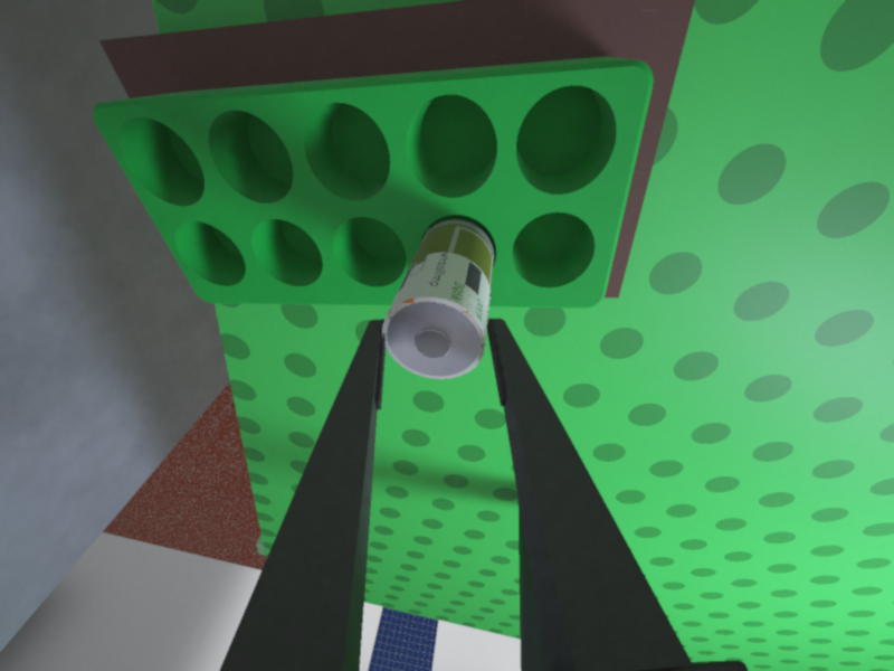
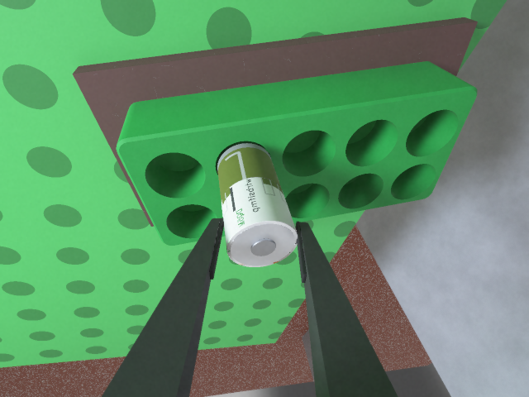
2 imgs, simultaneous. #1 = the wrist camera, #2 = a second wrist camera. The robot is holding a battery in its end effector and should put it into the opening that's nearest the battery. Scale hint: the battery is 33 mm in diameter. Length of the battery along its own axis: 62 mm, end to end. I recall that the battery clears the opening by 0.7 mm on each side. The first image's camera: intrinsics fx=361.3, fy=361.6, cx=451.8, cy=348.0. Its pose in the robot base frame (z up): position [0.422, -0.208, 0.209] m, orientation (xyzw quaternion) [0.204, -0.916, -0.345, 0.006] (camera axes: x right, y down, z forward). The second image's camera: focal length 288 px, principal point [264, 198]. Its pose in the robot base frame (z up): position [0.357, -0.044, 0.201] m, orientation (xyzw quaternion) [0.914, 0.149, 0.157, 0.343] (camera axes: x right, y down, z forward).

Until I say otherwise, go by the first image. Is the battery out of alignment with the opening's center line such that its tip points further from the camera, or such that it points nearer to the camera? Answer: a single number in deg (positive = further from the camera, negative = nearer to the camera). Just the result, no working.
0
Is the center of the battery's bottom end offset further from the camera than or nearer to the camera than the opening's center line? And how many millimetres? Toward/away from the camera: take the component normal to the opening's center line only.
1 mm further
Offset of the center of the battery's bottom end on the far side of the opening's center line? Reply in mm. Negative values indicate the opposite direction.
1
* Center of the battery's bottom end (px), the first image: [456, 256]
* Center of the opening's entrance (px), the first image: [457, 253]
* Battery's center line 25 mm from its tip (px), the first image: [448, 284]
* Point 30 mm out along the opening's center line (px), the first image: [448, 287]
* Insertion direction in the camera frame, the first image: [0.13, -0.63, 0.76]
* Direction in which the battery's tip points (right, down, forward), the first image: [0.13, -0.64, 0.76]
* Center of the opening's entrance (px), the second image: [244, 165]
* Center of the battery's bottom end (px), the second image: [244, 166]
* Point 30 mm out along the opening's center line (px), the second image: [251, 198]
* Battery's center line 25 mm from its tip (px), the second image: [251, 193]
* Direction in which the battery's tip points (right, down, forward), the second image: [-0.18, -0.67, 0.72]
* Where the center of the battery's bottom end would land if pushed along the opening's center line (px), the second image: [244, 164]
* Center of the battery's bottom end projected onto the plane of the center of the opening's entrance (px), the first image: [456, 254]
